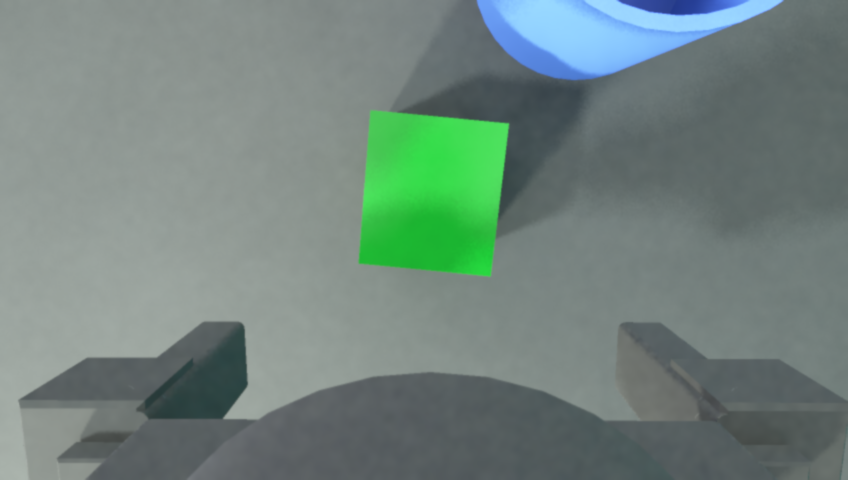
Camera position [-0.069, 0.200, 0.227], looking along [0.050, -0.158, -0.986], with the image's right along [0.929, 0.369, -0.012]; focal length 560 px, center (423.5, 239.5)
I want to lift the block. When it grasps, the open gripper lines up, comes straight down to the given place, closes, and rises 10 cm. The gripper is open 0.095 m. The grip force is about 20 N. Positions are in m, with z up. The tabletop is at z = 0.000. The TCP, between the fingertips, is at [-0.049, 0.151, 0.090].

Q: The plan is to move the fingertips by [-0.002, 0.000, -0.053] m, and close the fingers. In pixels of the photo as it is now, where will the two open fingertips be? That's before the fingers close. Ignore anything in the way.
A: [289, 299] and [561, 299]

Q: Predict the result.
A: The fingers miss it, and close on air.
